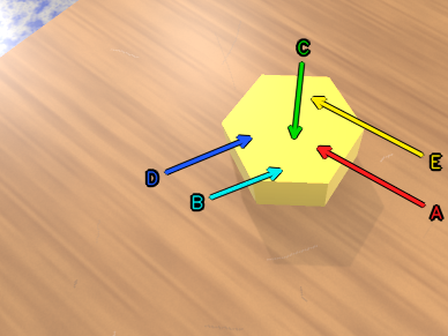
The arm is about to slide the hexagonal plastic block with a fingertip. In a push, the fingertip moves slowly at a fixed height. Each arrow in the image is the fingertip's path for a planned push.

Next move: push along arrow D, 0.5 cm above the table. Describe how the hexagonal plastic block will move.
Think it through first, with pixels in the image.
The push goes from (166, 172) to (249, 138).
In the image, it goes mostly right.
The center of mass is at (292, 140). Projected to the push's height, it's at (293, 148).
The push's line passes above the center of mass.
Pushing right, above the center of mass, turns it clockwise.
Answer: It slides, and turns clockwise by about 15° (seen from above).
